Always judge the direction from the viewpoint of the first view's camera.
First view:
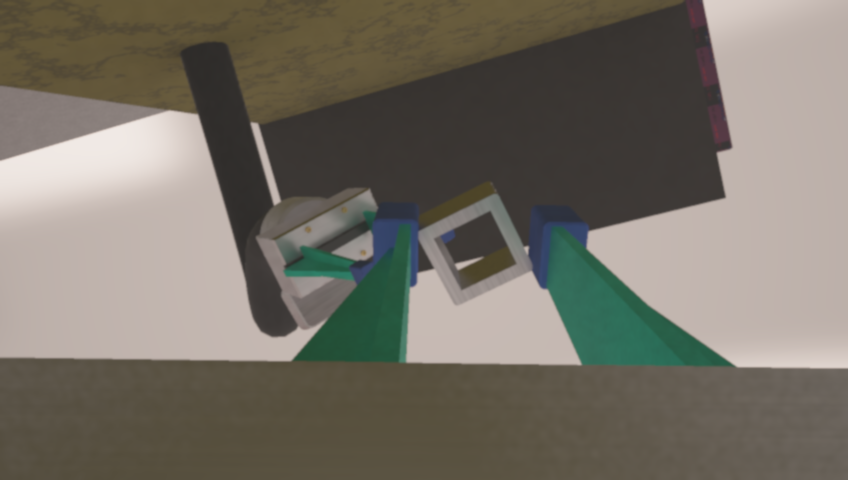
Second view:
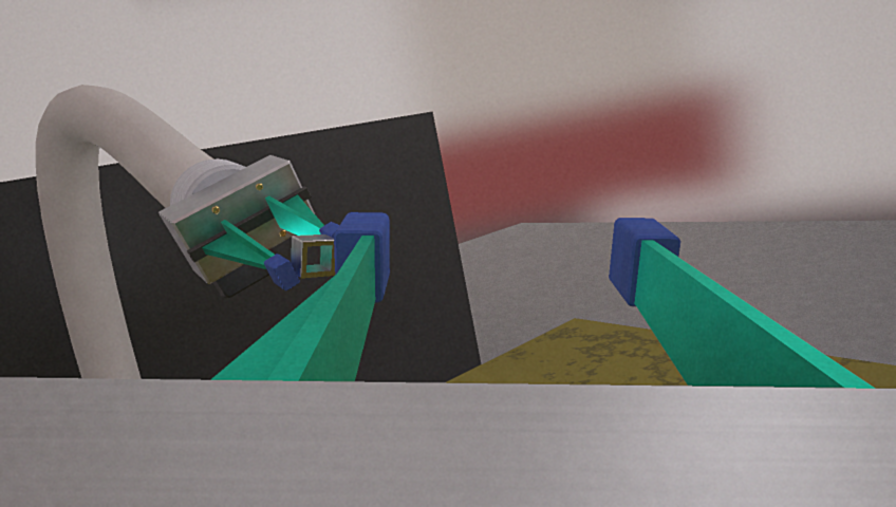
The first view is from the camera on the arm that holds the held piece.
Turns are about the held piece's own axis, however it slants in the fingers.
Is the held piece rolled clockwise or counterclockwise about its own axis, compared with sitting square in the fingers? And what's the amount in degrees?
Counterclockwise, 28.4°
